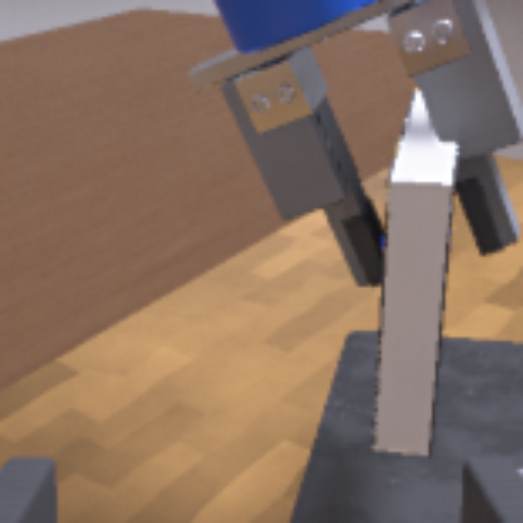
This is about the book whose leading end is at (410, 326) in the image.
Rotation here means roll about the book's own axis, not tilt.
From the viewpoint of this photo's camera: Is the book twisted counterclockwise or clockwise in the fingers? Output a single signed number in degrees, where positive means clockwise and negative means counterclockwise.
24
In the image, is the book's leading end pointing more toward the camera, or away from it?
Toward
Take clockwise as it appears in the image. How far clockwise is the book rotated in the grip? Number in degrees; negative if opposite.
24
